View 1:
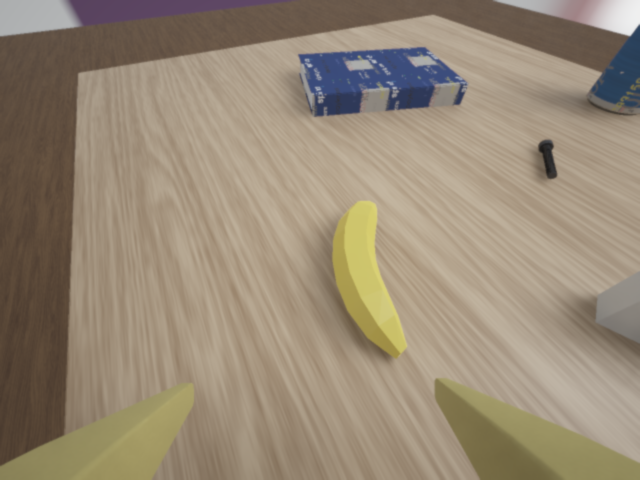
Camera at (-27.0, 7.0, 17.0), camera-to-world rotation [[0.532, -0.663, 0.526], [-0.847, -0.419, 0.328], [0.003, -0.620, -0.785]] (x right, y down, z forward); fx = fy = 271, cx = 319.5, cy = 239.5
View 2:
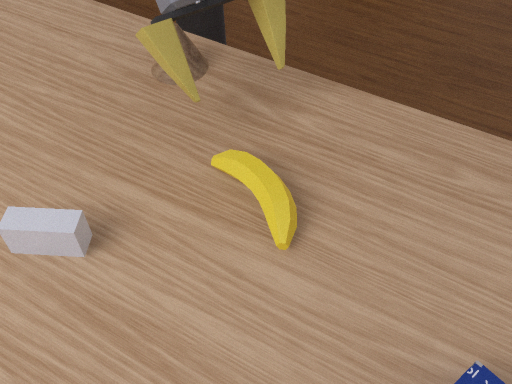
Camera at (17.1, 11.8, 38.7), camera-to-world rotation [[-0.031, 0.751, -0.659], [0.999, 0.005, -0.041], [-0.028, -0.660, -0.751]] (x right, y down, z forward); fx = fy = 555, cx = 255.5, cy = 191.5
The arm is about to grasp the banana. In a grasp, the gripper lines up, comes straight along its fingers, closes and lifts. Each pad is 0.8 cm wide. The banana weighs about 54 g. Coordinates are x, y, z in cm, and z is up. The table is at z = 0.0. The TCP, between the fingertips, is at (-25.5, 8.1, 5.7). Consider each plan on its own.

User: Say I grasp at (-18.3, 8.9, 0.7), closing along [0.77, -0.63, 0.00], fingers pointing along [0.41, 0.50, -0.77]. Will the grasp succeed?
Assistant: Yes.

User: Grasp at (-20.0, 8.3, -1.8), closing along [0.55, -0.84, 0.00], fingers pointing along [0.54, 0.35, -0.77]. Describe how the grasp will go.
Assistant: A finger hits the table on the way in.

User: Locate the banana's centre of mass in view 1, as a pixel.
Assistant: (361, 260)

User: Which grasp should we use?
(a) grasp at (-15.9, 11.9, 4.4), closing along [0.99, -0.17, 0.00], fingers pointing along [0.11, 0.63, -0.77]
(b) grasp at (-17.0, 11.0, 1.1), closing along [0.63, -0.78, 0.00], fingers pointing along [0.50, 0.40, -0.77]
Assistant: (b)

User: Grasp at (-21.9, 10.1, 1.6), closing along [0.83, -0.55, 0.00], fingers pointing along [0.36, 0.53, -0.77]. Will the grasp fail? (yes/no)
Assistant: yes

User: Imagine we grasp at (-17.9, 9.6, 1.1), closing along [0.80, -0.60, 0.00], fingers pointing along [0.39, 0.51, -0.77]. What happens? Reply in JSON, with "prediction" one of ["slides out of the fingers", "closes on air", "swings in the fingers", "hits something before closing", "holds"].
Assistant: {"prediction": "holds"}

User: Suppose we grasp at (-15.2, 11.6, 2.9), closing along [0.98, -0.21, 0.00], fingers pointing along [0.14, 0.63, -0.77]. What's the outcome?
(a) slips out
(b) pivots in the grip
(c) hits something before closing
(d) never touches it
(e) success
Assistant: d
